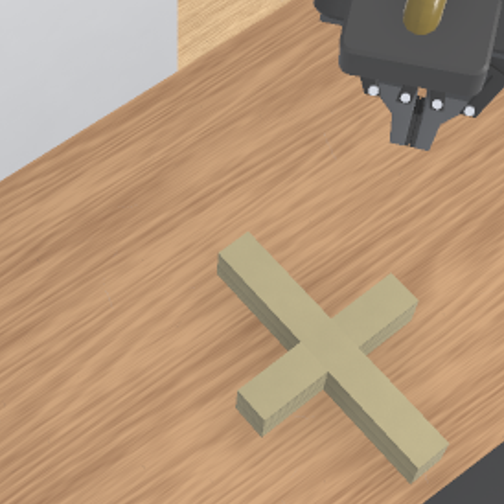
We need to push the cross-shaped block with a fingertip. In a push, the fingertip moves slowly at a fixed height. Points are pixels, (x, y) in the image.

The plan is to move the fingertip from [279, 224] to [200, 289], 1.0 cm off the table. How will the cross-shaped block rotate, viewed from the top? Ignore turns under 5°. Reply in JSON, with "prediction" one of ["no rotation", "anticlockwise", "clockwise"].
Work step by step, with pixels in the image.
In the image, it goes mostly left.
The center of mass is at [327, 354].
The push's line passes above the center of mass.
Pushing left, above the center of mass, turns it counterclockwise.
Answer: {"prediction": "anticlockwise"}
